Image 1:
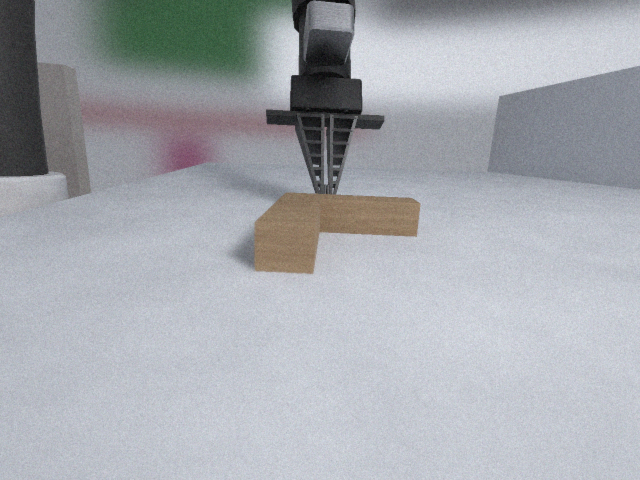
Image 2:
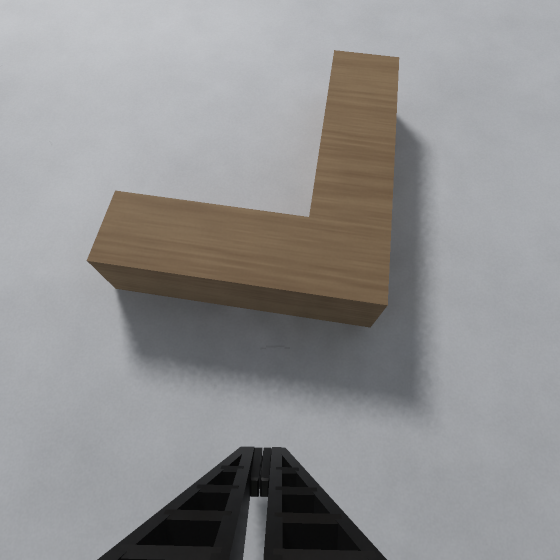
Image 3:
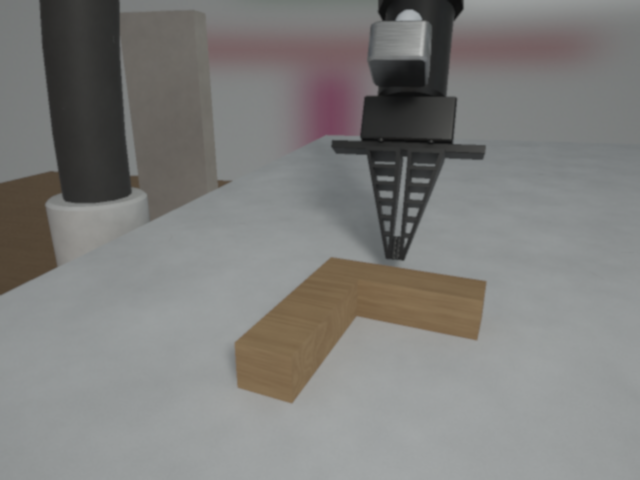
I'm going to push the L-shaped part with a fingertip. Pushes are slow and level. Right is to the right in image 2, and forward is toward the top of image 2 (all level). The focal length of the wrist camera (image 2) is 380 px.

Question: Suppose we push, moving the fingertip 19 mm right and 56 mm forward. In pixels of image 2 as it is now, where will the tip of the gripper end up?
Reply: (321, 274)

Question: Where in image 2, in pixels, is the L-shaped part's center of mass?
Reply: (299, 204)

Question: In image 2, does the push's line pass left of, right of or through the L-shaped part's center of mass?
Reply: Right of it

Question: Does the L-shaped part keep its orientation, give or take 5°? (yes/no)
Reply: no
